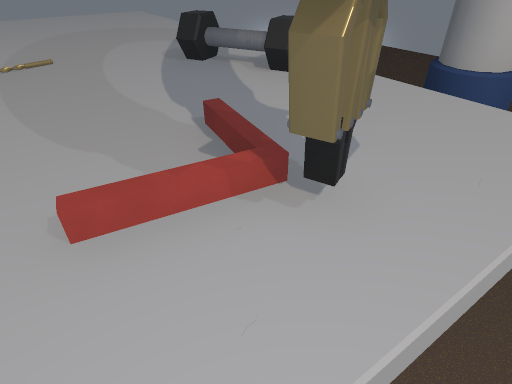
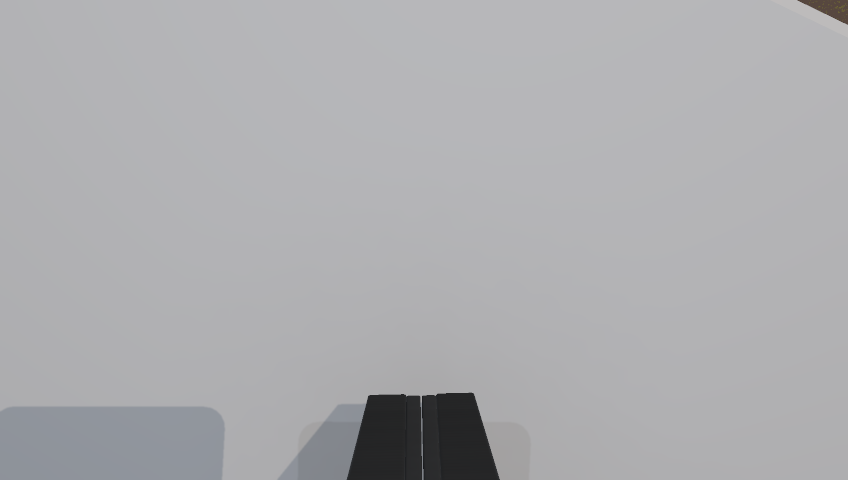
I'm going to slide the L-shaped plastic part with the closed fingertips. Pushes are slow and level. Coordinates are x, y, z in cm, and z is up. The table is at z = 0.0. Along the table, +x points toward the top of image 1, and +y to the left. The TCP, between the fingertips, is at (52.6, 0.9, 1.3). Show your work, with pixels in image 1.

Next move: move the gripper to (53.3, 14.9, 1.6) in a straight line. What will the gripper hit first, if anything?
Path of the gripper's tip: (324, 175) to (77, 166)
Height above the table: 1.3 cm to 1.6 cm
After 2.1 cm, a finger hits the L-shaped plastic part at (280, 154).
Answer: The L-shaped plastic part
